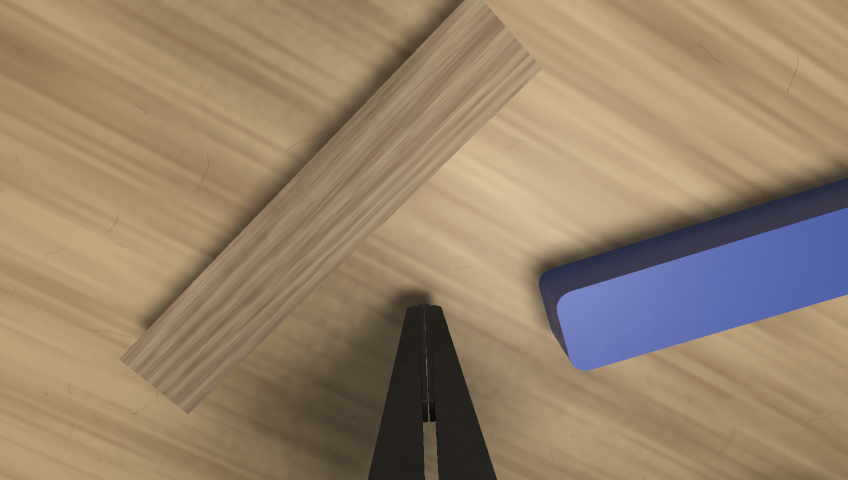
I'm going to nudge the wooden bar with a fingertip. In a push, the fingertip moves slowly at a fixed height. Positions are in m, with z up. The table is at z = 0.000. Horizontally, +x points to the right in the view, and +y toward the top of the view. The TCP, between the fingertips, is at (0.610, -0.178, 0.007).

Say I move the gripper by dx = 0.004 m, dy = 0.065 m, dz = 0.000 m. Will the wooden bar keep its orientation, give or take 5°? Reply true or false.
false

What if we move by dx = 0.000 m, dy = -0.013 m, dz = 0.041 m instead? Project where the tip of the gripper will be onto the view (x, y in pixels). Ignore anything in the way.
(427, 455)
